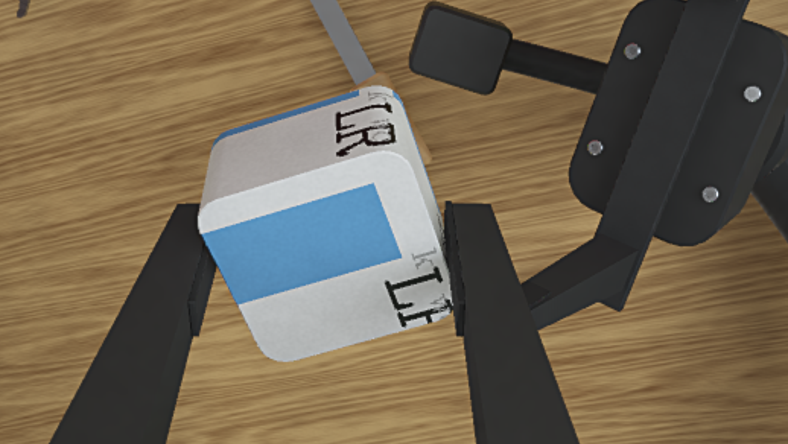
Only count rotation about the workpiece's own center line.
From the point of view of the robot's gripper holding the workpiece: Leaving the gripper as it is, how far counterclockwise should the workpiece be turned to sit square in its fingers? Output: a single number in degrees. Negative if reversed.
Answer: -18

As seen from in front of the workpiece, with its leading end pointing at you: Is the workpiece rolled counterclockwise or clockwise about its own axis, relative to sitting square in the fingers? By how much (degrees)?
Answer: 18 deg clockwise

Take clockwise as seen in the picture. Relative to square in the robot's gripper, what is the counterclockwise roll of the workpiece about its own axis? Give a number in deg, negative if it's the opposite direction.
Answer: 18
